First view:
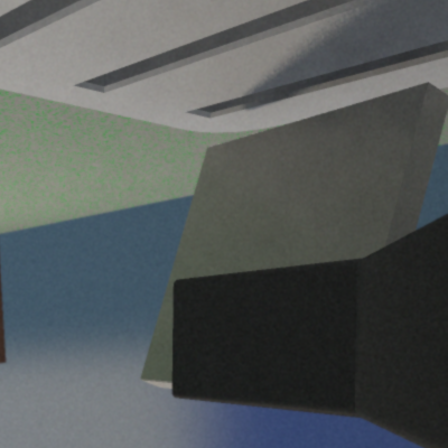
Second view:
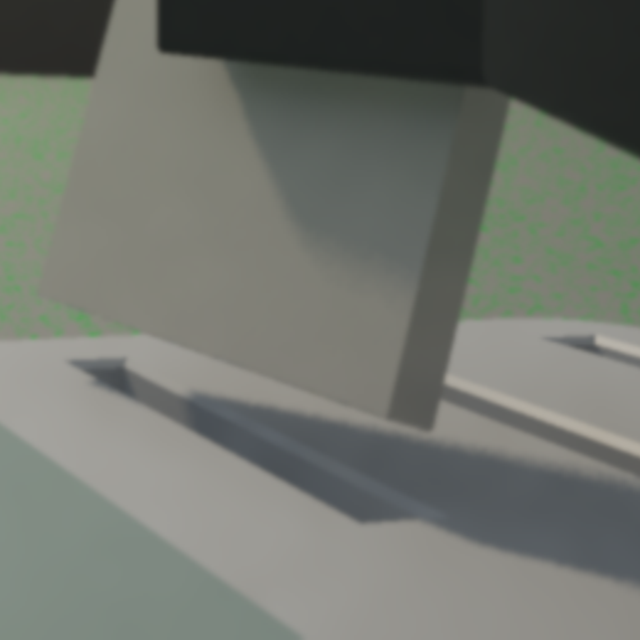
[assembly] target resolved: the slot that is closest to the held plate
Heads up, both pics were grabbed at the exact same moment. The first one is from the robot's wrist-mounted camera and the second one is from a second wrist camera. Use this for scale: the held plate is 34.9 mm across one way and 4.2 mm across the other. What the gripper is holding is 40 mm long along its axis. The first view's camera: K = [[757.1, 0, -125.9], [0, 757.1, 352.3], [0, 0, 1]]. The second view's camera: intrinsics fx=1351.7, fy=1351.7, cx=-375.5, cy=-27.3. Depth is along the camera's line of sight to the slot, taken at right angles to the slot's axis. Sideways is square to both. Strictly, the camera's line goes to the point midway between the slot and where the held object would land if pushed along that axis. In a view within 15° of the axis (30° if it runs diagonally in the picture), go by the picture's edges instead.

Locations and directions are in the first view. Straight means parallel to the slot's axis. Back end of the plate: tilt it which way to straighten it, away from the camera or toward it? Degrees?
Away from the camera, 14°
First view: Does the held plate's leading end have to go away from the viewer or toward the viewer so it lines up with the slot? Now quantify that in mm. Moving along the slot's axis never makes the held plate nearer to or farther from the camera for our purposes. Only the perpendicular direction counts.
Toward, 1.3 mm
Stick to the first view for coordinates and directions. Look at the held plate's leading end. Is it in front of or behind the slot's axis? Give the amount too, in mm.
Behind, 1.3 mm
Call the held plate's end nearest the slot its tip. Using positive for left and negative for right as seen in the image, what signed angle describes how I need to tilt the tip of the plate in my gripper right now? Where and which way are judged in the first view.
11°
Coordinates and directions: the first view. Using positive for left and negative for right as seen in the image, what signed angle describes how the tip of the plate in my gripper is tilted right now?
-11°
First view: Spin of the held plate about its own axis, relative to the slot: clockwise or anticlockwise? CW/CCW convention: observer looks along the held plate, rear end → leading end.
Anticlockwise
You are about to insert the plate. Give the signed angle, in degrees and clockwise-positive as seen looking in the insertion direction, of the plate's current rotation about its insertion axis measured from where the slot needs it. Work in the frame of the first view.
-10°
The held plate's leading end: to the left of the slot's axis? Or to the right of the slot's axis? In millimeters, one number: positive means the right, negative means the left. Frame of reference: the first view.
0.1
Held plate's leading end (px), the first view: (311,124)
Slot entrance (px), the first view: (312,84)
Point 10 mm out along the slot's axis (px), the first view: (309,157)
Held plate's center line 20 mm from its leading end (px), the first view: (274,257)
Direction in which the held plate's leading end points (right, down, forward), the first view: [0.30, -0.95, 0.08]
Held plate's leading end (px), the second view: (203,353)
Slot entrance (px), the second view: (222,425)
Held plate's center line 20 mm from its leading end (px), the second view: (268,98)
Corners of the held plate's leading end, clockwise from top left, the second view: (36,294), (73,306), (432,433), (385,420)
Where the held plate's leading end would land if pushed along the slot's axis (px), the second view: (203,423)
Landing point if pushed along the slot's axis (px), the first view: (313,87)
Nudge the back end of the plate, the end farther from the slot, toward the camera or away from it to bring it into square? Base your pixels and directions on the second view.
Toward the camera
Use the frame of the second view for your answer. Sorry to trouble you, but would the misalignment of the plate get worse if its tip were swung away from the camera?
No
